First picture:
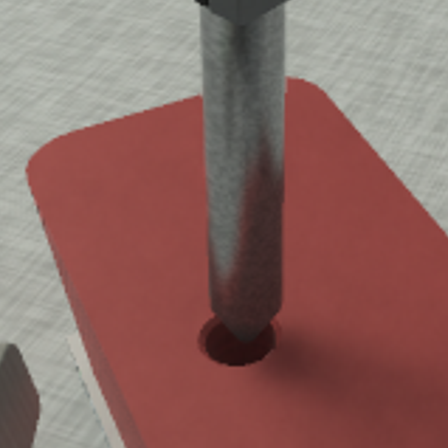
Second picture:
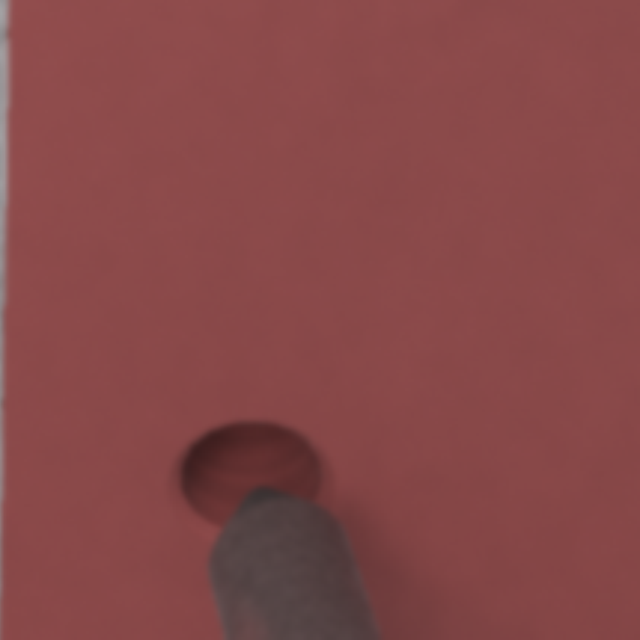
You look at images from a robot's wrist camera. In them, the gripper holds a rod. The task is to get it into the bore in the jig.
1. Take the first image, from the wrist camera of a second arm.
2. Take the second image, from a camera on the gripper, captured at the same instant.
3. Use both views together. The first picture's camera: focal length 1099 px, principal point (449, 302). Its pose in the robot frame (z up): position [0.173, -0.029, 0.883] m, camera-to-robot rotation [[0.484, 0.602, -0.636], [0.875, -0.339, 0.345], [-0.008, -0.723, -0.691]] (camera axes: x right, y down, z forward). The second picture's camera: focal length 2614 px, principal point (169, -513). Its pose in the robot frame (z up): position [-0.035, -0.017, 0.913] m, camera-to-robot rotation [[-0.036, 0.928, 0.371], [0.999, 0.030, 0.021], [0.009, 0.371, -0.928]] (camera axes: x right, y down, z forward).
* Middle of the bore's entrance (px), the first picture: (240, 336)
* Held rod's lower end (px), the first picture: (246, 336)
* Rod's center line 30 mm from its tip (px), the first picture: (244, 109)
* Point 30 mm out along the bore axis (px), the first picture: (198, 129)
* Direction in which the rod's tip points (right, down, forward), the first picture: [-0.10, 0.81, 0.58]
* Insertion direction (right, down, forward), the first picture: [0.01, 0.72, 0.69]
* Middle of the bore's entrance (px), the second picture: (251, 486)
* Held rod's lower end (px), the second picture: (260, 500)
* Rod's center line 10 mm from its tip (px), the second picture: (296, 619)
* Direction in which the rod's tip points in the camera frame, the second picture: [-0.17, -0.31, 0.94]
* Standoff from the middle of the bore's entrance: 0 mm
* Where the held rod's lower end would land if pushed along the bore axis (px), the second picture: (260, 496)
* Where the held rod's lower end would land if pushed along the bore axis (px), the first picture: (246, 338)
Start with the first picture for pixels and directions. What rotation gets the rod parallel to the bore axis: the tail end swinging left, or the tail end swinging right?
Left
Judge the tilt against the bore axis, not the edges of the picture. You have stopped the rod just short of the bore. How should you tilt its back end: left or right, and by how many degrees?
Left, 8°
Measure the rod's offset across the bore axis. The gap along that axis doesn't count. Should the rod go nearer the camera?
No
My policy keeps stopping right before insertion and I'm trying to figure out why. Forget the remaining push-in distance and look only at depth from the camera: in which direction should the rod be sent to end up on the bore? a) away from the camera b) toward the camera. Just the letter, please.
a
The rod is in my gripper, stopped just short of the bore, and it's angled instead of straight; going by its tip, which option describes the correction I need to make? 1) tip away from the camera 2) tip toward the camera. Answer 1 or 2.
1
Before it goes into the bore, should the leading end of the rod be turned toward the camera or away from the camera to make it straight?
away
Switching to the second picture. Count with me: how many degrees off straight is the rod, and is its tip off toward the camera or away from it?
3 degrees, away from the camera.
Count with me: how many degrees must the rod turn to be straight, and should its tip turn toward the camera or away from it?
3 degrees, toward the camera.
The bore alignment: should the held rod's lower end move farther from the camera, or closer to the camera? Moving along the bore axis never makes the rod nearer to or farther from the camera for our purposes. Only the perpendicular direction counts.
Closer
